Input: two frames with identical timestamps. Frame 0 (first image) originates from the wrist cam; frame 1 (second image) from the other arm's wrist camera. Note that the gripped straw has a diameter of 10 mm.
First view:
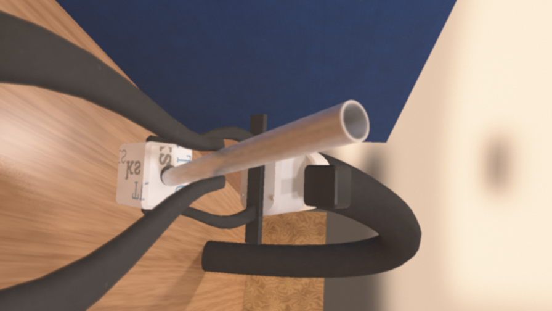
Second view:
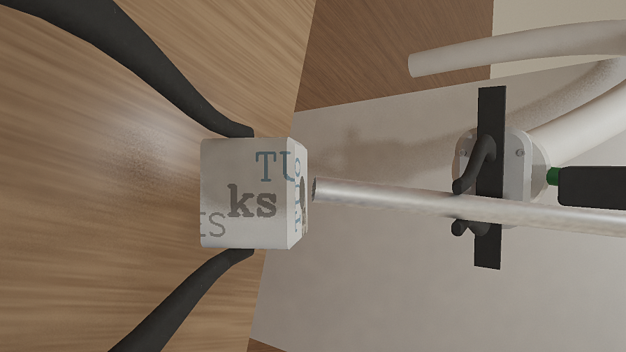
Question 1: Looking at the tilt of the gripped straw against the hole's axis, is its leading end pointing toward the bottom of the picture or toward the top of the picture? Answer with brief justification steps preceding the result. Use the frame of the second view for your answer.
Leading end at (313, 188)
50 mm back along its center line: (440, 204)
If it were straight, that would be at (455, 188)
The difference has a component of 15.8 px toward the bottom of the picture
At about 2.71 px/mm, that's 15.8 / 2.71 = 5.8 mm
Its back end leans asin(5.8 / 50) = 7° that way, so its leading end points toward the top of the picture
So: Up
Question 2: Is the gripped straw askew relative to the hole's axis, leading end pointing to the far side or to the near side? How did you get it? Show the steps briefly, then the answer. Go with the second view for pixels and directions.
If it were straight, the gripped straw would be seen about 82° from end-on
It's seen about 98° from end-on
Its back end leans 98 - 82 = 16° to the far side, so its leading end points to the near side
So: Near side
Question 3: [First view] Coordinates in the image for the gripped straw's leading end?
(171, 177)
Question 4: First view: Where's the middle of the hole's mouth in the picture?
(169, 175)
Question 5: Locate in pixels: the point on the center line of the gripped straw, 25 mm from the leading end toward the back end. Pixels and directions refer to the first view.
(187, 172)
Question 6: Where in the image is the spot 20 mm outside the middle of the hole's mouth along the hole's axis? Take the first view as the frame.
(191, 176)
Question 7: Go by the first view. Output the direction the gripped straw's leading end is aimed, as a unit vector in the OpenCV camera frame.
[-0.59, 0.16, 0.79]
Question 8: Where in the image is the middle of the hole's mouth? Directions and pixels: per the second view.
(302, 192)
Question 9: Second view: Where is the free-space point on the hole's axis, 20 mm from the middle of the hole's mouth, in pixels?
(357, 192)
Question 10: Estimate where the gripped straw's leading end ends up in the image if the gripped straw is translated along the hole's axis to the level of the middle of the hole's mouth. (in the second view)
(302, 188)
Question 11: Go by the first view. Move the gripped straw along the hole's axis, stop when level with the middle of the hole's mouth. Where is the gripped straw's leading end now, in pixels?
(166, 177)
